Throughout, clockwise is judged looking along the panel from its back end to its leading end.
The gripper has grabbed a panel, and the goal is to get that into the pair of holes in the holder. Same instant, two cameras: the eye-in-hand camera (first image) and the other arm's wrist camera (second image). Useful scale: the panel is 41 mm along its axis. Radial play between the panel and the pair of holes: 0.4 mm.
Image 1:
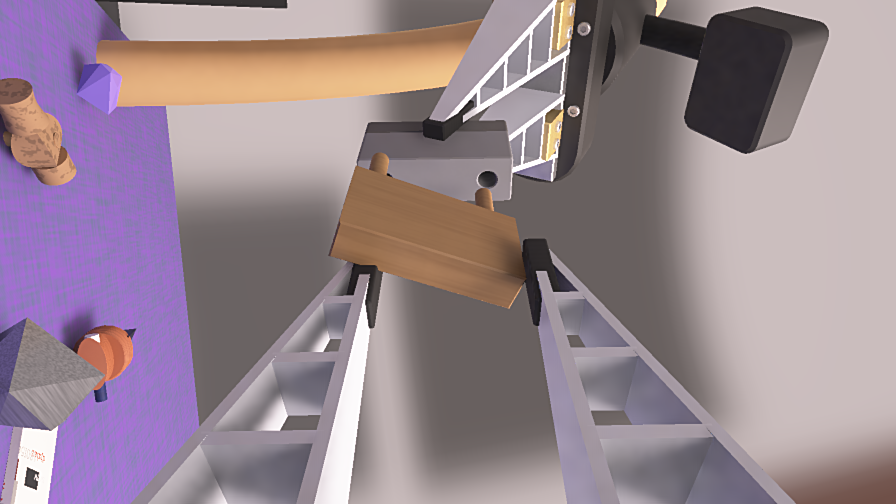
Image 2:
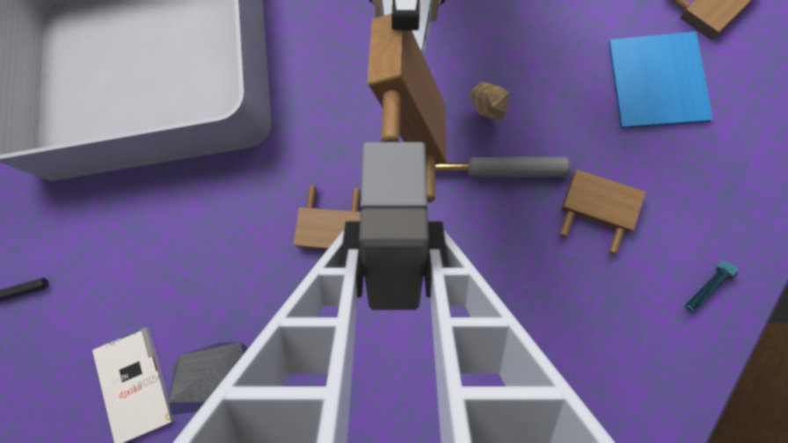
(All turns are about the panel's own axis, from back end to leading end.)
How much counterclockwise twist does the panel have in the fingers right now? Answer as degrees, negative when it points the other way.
-22

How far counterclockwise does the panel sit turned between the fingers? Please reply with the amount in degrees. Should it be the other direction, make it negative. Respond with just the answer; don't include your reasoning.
-22
